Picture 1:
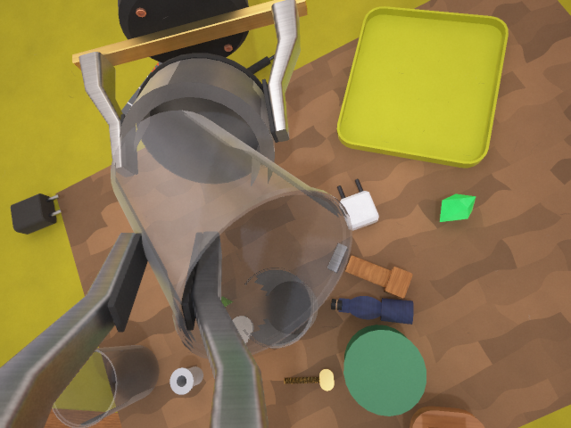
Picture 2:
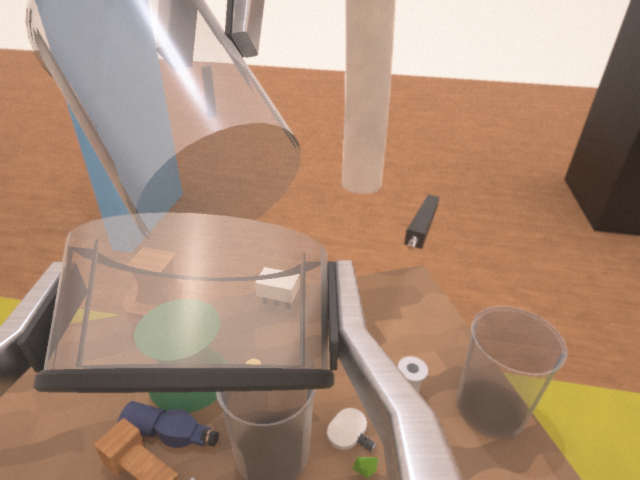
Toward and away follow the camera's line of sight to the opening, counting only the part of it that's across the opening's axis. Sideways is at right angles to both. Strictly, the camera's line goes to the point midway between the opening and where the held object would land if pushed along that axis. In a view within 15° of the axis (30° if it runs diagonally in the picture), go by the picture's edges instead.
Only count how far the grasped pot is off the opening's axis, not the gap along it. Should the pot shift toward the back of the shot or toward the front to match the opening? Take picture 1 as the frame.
Toward the back
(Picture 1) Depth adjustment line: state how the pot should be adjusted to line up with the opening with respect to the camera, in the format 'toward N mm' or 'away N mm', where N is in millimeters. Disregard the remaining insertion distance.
away 1.4 mm
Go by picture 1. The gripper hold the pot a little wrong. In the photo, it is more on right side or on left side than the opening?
Left side
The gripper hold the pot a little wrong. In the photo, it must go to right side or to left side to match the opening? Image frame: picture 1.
Right side
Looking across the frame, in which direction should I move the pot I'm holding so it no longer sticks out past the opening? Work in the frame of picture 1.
To the right.
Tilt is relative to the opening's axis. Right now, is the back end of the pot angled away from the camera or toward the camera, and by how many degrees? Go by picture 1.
Toward the camera, 15 degrees
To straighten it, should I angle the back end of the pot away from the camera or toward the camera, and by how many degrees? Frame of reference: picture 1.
Away from the camera, 15 degrees
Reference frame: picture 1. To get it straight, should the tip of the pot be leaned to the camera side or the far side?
Lean it 15° to the camera side.
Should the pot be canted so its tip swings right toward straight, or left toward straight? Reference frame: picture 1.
Right
